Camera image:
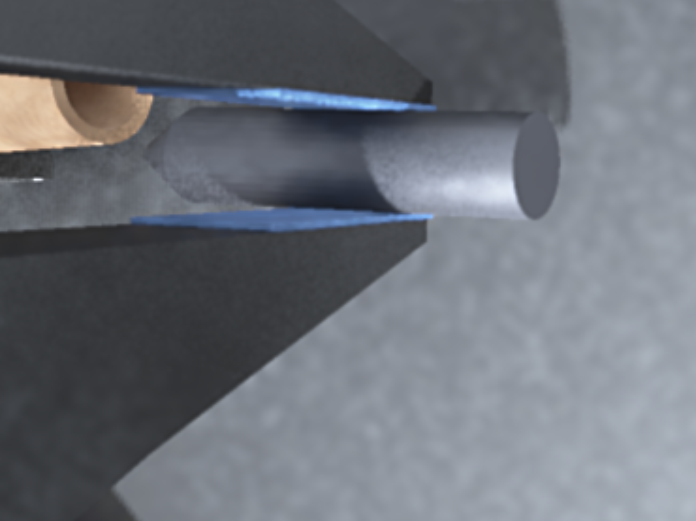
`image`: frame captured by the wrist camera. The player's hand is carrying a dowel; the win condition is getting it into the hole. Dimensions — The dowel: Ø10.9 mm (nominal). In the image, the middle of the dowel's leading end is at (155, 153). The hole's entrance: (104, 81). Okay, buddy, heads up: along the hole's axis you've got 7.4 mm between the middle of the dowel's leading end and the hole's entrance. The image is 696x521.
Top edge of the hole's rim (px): (99, 33)
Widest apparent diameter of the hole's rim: 98 px
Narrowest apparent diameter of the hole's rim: 78 px
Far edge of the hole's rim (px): (142, 80)
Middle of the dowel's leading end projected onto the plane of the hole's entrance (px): (101, 157)
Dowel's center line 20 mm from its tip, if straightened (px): (310, 142)

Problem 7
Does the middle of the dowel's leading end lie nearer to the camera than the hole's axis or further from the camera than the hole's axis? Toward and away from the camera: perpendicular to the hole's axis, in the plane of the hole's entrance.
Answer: Nearer

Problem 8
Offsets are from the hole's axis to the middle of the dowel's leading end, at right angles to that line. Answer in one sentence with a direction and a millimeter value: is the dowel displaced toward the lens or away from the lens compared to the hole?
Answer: It is displaced 1.7 mm toward the lens.

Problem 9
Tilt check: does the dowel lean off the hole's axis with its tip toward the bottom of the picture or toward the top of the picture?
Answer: Up

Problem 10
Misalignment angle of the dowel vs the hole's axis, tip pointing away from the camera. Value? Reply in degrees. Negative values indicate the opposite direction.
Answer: +3

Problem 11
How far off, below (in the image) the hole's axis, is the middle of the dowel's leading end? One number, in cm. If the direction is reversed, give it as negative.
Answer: +0.87

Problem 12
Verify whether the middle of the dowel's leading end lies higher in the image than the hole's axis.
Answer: No
